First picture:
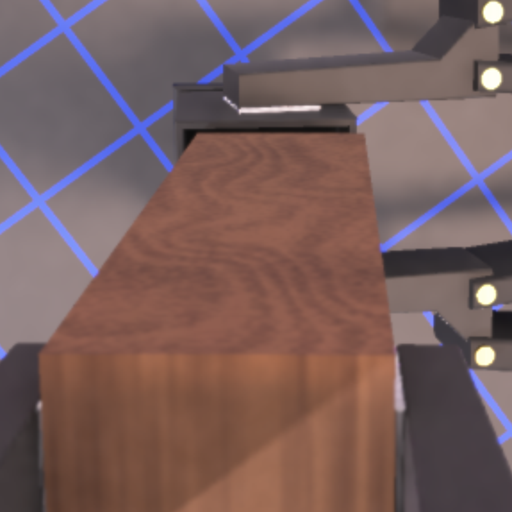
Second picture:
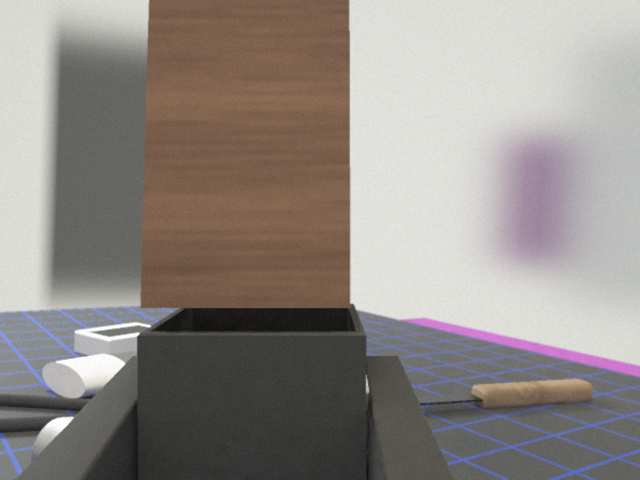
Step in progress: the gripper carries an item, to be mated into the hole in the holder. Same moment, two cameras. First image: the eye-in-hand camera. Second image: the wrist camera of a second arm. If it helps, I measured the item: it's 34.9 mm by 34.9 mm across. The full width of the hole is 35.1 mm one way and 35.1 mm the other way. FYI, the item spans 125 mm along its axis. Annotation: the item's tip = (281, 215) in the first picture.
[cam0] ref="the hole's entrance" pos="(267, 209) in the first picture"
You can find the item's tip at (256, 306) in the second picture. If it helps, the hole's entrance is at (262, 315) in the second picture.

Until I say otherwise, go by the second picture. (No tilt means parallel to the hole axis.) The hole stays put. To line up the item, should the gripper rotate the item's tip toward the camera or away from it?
Rotate the tip 7° away from the camera.
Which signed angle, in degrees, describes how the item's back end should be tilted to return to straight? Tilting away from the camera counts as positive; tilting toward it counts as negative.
-7°
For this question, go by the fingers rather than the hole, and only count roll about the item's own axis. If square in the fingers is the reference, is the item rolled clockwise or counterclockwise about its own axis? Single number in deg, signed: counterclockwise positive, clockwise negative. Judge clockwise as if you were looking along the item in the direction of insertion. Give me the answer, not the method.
0
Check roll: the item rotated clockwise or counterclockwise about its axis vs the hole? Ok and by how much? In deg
0°
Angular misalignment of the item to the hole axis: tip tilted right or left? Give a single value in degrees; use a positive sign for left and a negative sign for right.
+1
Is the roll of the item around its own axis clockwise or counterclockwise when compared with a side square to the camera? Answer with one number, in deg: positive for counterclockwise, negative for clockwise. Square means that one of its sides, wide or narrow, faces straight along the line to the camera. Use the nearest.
-6
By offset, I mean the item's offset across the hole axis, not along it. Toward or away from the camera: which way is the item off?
Toward the camera
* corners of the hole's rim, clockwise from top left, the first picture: (182, 129), (349, 125), (349, 286), (186, 291)
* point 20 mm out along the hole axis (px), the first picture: (273, 233)
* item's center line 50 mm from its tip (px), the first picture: (266, 288)
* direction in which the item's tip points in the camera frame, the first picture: [0.02, -0.17, 0.99]
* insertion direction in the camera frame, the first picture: [-0.10, -0.17, 0.98]
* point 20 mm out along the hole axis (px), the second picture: (262, 214)
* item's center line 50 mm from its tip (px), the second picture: (259, 55)
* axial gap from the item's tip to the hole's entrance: 2 mm
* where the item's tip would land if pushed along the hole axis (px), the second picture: (256, 317)
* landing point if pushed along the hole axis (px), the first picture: (280, 212)
